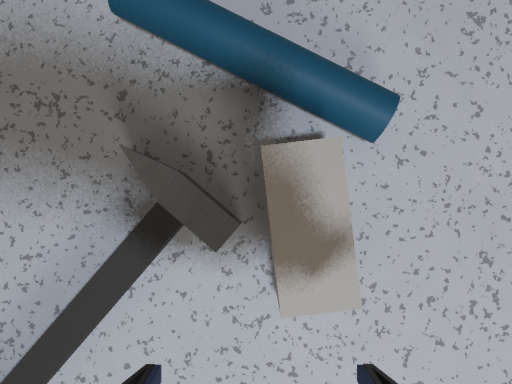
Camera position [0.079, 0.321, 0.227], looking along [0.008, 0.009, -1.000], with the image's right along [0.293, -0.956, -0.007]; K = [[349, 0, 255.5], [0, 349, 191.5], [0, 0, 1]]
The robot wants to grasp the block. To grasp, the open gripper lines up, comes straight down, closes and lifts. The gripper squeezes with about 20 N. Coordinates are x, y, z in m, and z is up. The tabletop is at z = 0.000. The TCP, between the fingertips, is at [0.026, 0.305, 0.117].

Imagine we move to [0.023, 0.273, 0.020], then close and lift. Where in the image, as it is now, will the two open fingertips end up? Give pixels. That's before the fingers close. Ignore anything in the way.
[256, 310] and [359, 309]

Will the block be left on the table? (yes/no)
yes

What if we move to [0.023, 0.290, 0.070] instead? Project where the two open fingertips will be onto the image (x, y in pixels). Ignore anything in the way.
[219, 336] and [355, 336]

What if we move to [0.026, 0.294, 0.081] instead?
[209, 336] and [355, 336]

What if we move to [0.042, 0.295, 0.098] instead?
[215, 312] and [380, 312]

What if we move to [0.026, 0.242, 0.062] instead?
[321, 352] and [451, 352]

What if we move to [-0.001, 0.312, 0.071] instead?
[157, 373] and [294, 373]

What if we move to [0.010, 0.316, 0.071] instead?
[156, 346] and [293, 346]

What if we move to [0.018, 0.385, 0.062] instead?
[26, 279] and [154, 279]
